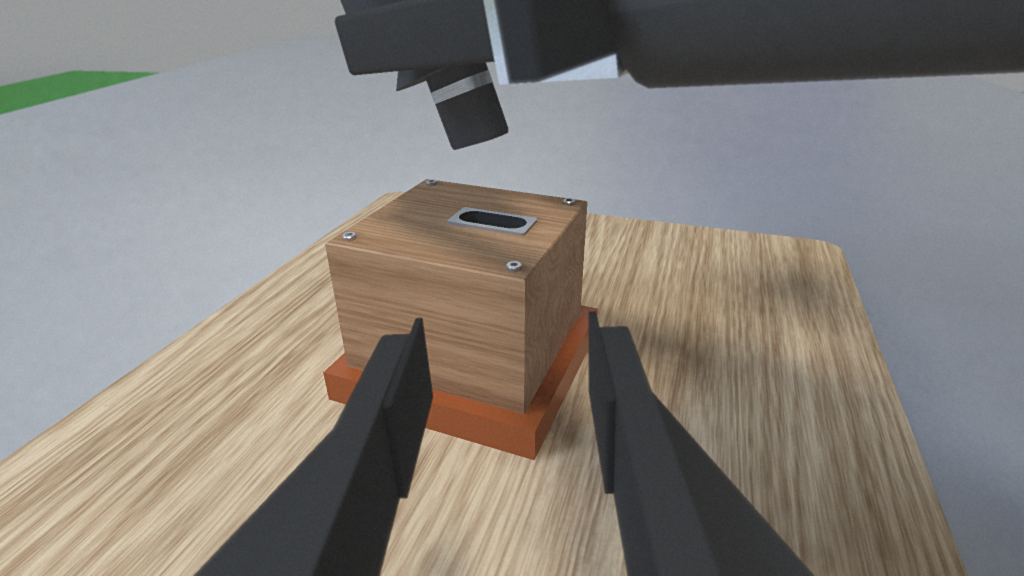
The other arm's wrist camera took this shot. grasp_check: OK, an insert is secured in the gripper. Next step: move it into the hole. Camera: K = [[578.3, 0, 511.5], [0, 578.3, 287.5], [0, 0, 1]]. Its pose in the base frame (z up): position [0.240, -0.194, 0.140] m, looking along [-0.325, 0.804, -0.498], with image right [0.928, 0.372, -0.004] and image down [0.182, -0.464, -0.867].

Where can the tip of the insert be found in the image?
(480, 141)

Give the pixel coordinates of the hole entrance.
(492, 219)

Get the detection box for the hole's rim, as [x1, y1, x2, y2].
[459, 210, 526, 228]

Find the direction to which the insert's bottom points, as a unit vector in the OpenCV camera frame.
[0.33, 0.89, 0.31]

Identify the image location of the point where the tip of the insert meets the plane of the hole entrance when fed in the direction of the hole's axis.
(482, 219)

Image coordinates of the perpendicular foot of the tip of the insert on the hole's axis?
(490, 141)

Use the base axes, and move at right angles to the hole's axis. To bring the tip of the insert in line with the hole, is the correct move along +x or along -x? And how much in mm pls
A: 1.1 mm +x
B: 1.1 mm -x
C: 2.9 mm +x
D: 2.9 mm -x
C

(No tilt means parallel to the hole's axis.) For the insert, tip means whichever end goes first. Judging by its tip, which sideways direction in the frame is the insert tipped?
Right

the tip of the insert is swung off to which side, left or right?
right

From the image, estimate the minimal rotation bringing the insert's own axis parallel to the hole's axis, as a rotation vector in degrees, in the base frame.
[2, 22, 0]

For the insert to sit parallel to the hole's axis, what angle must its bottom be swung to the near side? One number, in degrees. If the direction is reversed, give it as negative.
-11.4

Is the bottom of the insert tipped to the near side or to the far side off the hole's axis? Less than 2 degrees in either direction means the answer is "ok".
near side

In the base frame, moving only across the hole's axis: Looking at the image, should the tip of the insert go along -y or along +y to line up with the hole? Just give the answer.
+y

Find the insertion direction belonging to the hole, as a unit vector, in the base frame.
[0.00, 0.00, -1.00]

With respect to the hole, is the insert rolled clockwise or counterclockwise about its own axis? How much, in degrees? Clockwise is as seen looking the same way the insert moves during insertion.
clockwise, 20.9 degrees

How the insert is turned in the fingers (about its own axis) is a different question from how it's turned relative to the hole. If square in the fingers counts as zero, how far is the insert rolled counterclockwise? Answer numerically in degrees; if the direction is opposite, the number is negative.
0.4
